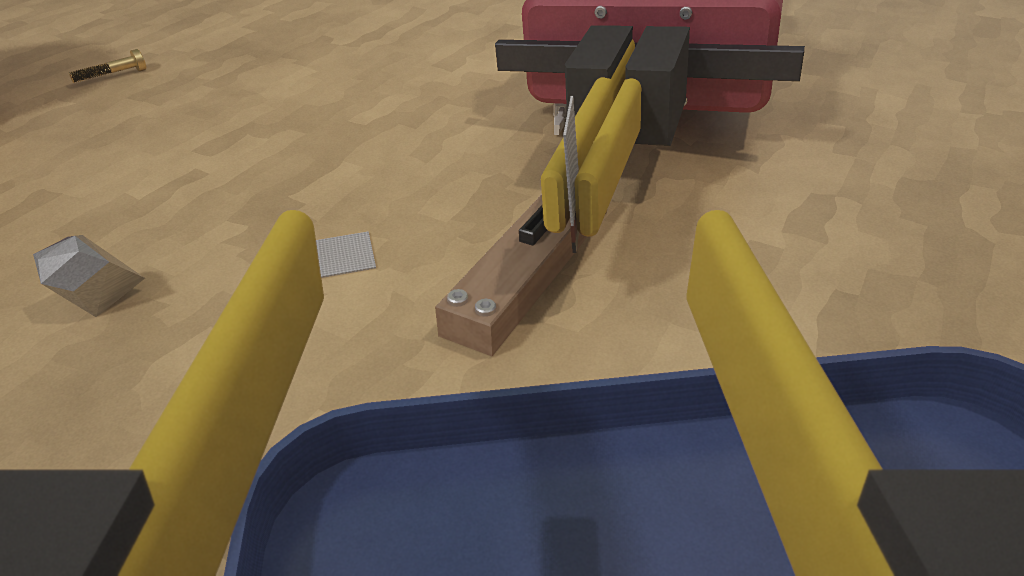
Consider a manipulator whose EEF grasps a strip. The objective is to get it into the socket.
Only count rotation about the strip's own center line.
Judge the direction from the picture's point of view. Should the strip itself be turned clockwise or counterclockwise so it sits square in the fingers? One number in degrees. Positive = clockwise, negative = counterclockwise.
9
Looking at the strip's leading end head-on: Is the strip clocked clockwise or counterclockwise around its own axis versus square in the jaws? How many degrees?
clockwise, 9°
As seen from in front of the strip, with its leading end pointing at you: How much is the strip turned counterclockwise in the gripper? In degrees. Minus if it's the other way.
-9
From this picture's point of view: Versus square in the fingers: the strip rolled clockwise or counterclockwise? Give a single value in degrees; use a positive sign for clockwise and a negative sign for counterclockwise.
-9
